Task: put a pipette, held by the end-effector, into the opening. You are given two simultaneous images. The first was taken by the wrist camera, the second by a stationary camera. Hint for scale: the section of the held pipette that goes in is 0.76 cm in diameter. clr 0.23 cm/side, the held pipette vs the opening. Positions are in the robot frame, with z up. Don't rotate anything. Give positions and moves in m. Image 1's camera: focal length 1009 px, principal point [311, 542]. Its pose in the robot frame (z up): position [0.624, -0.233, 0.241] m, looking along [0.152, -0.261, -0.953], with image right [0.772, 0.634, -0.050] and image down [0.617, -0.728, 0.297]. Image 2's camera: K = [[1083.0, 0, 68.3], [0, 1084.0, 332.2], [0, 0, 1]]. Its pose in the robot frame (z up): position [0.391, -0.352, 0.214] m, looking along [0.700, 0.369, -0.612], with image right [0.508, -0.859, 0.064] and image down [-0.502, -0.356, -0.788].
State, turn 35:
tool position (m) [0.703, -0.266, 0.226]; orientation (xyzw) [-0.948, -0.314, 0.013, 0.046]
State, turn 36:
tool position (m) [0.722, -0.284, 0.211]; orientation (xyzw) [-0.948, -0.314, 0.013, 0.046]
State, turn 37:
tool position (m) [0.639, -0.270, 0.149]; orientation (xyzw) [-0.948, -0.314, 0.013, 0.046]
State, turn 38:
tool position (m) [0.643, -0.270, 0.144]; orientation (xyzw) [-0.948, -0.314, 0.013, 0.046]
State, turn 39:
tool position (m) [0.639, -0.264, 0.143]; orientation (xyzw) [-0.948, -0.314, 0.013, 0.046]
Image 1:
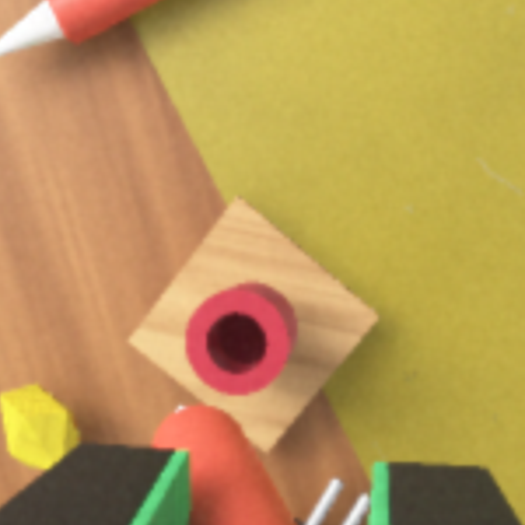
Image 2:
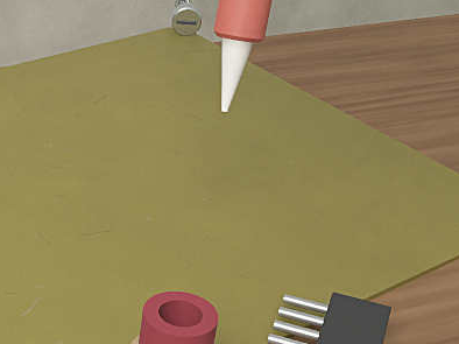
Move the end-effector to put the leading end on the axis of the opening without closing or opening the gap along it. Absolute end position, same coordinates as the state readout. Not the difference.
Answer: [0.637, -0.262, 0.143]
